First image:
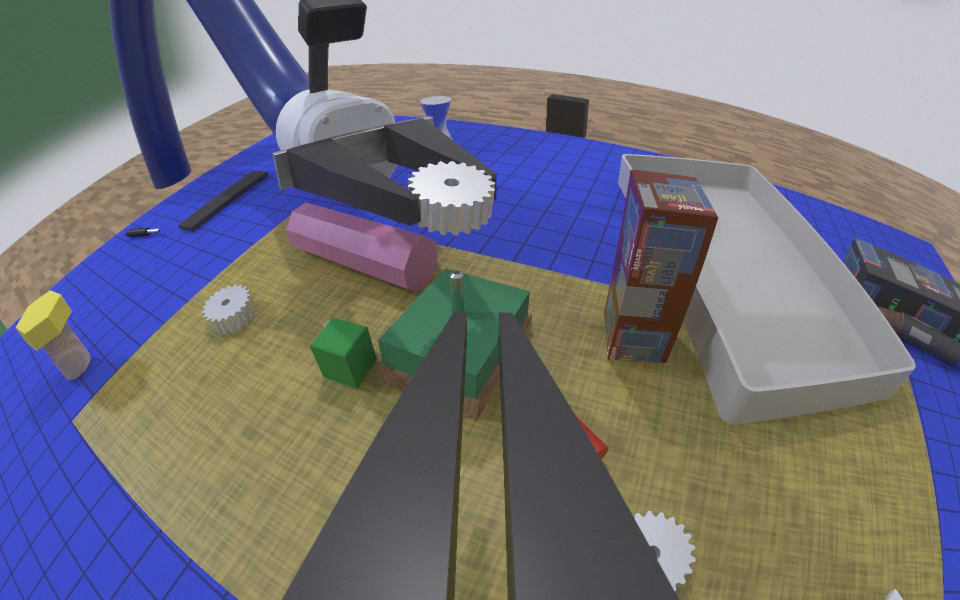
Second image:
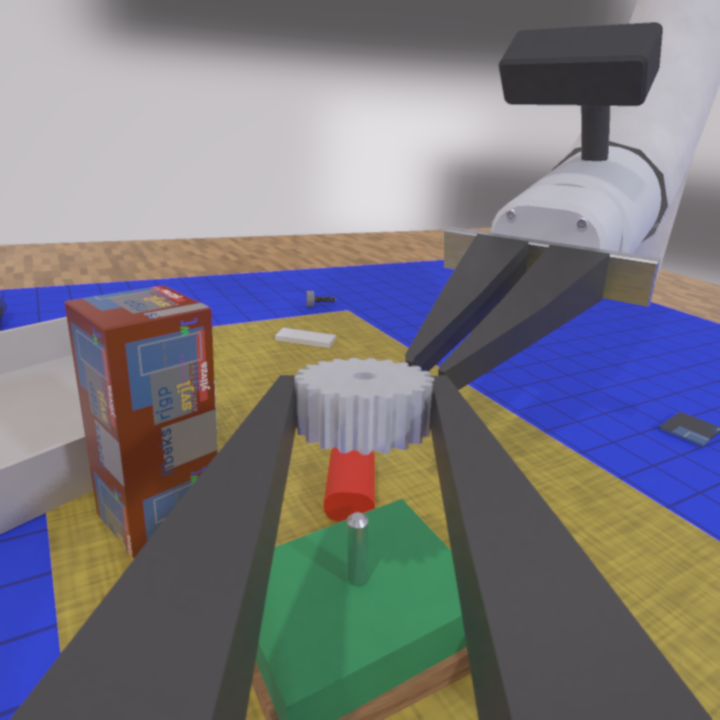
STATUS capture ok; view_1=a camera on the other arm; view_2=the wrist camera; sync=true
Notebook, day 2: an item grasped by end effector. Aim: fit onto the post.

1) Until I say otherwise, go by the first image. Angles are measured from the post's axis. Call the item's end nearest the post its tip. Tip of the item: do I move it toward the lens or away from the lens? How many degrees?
Toward the lens, 10°
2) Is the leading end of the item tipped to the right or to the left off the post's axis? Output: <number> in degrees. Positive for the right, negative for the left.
-5
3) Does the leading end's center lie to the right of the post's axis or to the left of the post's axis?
Left
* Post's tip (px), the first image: (456, 272)
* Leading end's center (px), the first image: (449, 209)
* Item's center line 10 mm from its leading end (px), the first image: (451, 189)
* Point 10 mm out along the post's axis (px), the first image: (455, 253)
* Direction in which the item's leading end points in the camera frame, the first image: [-0.09, 0.68, 0.73]
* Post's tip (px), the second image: (357, 516)
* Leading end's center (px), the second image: (363, 425)
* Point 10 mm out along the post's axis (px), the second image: (357, 488)
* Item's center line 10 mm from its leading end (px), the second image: (364, 388)
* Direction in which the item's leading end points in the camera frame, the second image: [-0.02, 0.96, 0.26]
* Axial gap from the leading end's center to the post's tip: 31.7 mm
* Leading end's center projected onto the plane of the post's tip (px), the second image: (362, 520)
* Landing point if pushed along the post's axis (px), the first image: (452, 272)
